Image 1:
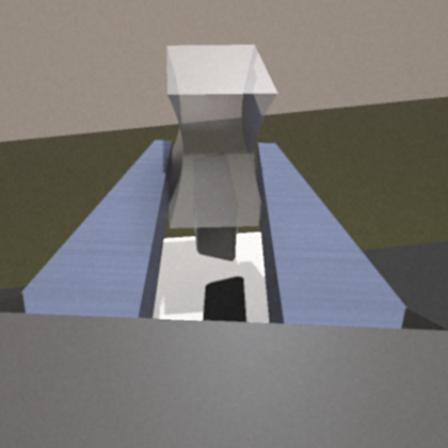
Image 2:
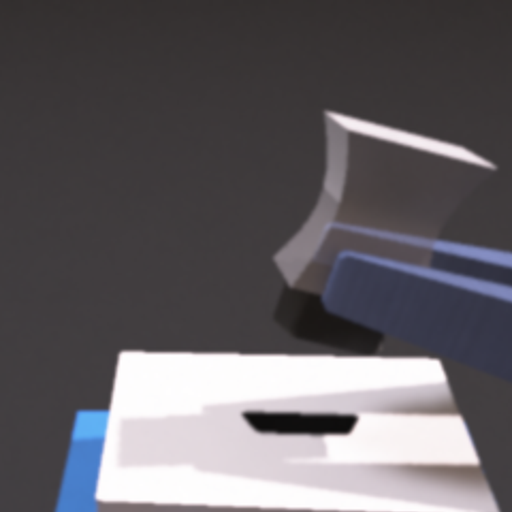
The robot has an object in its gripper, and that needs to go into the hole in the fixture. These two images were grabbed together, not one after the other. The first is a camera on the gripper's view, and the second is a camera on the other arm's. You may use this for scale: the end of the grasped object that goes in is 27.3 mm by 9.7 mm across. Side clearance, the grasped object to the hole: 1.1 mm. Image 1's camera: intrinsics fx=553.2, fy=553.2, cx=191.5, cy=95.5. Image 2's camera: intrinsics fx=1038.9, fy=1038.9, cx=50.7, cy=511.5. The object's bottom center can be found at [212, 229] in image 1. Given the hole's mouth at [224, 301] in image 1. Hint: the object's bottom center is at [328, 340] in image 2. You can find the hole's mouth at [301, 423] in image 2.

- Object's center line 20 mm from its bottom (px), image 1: [213, 164]
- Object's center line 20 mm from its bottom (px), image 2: [360, 258]
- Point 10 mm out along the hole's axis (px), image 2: [305, 387]
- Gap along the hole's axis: 23.0 mm
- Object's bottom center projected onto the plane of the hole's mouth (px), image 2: [318, 426]
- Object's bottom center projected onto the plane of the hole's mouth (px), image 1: [219, 309]
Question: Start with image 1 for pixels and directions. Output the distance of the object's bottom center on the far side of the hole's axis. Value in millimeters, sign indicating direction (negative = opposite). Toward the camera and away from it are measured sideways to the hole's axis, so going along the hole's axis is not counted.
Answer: -4.0
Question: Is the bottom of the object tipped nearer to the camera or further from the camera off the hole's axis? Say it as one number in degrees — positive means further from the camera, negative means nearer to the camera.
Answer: 15
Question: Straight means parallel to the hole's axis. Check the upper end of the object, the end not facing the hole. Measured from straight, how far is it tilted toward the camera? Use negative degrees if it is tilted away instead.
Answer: 15°
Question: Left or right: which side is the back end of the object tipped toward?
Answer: Right
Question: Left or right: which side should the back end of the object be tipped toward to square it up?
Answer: Left
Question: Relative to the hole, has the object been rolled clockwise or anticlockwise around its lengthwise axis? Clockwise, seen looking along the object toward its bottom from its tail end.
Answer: Anticlockwise
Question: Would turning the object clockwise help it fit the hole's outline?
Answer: Yes.
